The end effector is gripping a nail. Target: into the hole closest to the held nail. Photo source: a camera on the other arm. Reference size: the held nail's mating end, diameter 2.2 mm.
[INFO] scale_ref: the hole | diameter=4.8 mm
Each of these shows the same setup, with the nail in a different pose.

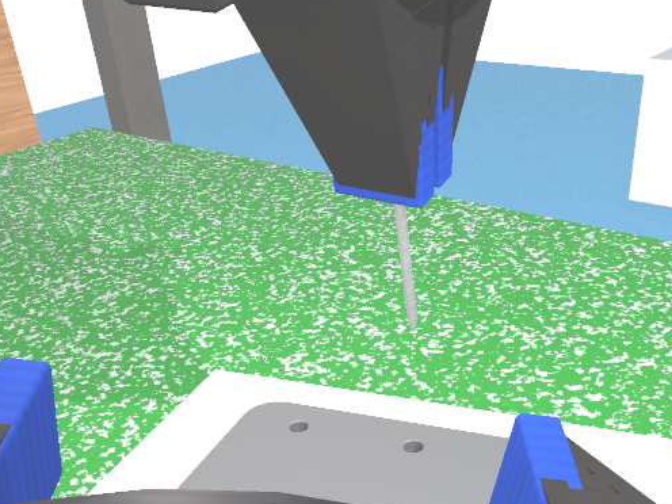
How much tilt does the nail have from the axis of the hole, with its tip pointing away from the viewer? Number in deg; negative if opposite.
6
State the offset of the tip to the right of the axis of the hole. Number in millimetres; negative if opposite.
1
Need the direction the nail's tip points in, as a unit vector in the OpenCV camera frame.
[0.14, 0.73, 0.67]

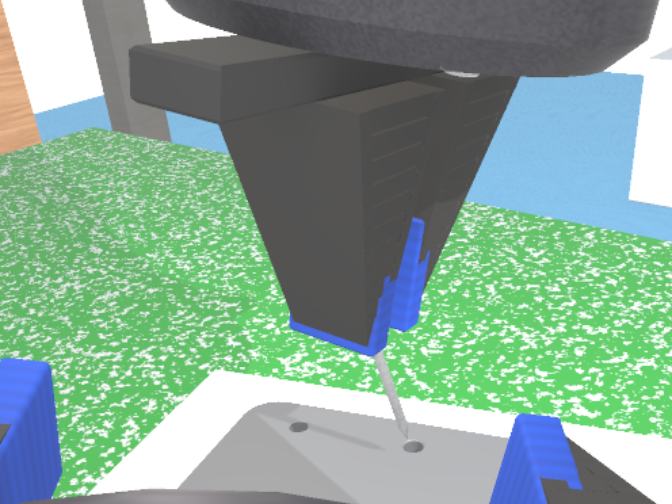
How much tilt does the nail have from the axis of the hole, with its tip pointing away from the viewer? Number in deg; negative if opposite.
10
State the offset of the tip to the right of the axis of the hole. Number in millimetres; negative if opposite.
-1
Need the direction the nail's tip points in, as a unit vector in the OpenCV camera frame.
[0.28, 0.67, 0.69]

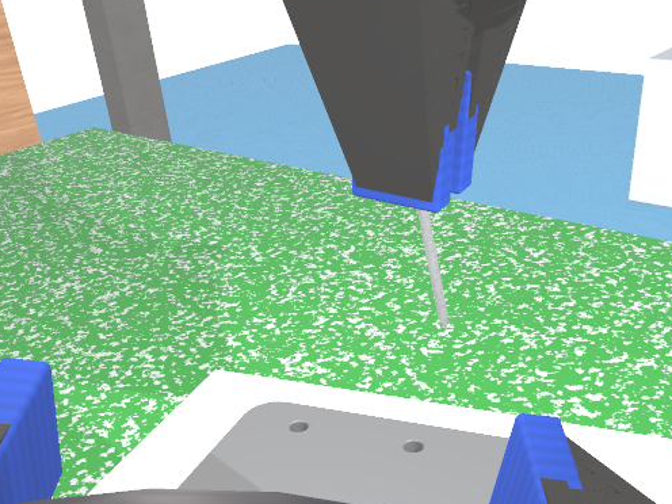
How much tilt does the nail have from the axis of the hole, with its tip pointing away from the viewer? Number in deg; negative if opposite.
5
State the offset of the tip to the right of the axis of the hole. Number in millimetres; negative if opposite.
8
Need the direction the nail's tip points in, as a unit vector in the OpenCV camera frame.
[0.22, 0.73, 0.65]

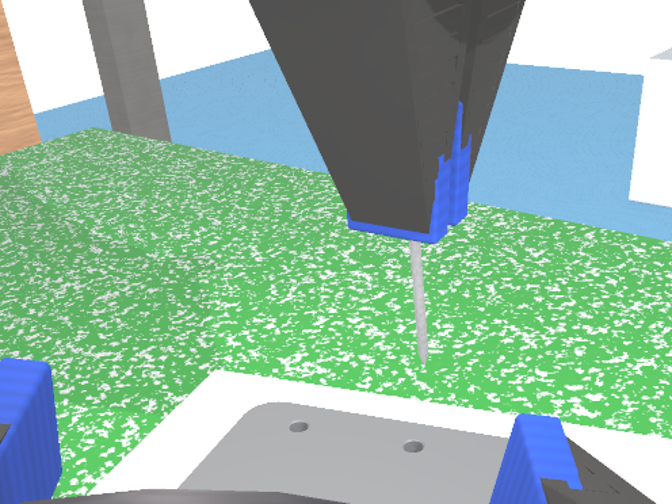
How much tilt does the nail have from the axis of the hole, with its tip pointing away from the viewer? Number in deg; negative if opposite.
6
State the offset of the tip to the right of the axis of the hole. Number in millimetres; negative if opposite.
3
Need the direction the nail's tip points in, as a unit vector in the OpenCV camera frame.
[0.11, 0.74, 0.67]

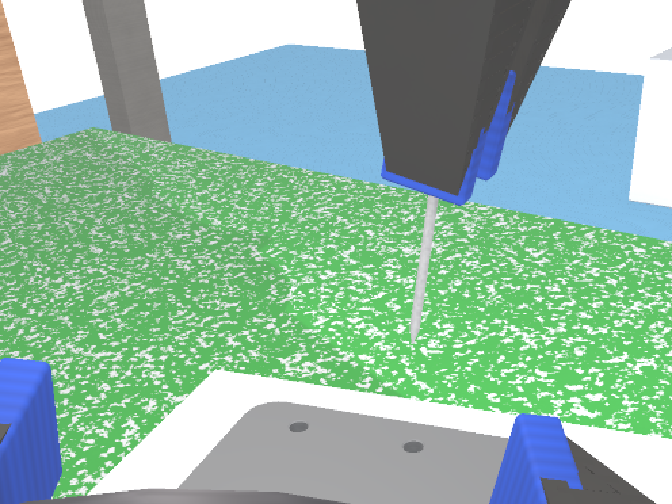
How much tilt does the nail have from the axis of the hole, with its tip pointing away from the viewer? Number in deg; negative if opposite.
-24
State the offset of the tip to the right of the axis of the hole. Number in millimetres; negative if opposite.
1
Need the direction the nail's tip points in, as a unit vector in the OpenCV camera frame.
[-0.13, 0.97, 0.23]

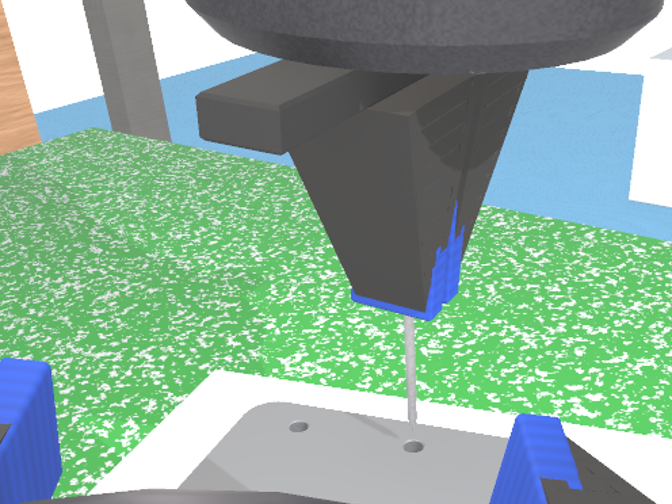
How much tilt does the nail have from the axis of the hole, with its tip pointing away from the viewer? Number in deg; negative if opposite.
0
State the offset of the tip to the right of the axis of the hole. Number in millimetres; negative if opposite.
0
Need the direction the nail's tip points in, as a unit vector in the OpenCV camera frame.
[0.07, 0.80, 0.60]
